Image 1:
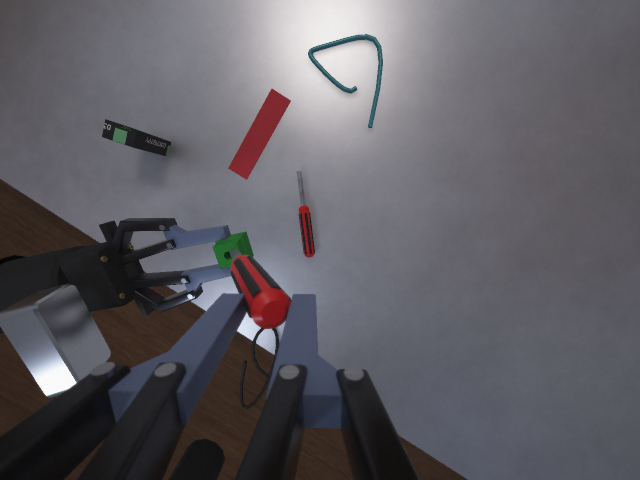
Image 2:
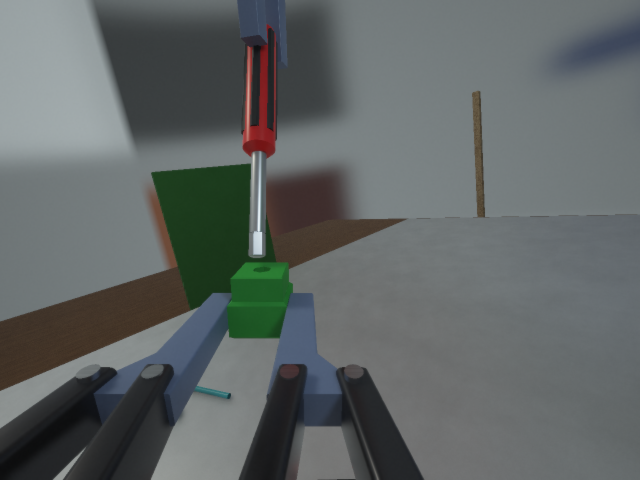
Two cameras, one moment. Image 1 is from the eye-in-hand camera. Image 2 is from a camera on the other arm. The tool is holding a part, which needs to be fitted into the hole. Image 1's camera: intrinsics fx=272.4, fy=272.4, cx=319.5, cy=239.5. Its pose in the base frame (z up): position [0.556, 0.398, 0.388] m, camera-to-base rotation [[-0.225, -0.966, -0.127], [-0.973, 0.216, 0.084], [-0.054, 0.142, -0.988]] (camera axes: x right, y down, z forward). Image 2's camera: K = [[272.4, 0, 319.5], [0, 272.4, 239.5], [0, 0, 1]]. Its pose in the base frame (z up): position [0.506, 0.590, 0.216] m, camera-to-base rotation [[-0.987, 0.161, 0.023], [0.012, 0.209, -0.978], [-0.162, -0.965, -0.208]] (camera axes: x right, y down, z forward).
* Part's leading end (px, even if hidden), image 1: (233, 251)
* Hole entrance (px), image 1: (228, 255)
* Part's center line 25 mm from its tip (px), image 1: (238, 258)
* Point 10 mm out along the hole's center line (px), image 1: (223, 260)
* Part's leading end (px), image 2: (256, 256)
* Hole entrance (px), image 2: (262, 269)
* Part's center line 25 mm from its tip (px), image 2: (258, 200)
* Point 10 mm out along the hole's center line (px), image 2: (260, 244)
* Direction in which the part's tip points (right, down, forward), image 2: [0.04, 0.97, -0.24]
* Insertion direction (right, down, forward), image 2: [0.00, 0.98, 0.21]
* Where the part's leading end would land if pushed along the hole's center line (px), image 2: (257, 264)
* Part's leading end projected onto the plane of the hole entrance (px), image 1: (235, 250)
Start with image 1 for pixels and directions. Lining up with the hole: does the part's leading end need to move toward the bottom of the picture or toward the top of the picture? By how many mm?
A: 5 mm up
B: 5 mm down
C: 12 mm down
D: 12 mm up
B
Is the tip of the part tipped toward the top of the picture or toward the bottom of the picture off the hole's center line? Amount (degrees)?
8 degrees down
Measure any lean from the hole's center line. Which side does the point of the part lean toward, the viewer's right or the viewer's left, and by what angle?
The viewer's left, 25°
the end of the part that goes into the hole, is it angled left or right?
left
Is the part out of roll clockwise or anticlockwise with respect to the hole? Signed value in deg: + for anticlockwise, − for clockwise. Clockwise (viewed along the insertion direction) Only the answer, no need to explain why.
-13
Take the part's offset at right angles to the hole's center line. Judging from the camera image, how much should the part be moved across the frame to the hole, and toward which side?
6 mm toward the left
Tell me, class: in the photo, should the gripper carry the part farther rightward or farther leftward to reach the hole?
It should carry it farther leftward.
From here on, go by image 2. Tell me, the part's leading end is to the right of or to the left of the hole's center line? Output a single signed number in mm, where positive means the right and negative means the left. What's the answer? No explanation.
-2
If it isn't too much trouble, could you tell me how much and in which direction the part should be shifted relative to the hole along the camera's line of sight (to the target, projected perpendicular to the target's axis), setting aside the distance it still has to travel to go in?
7 mm toward the camera
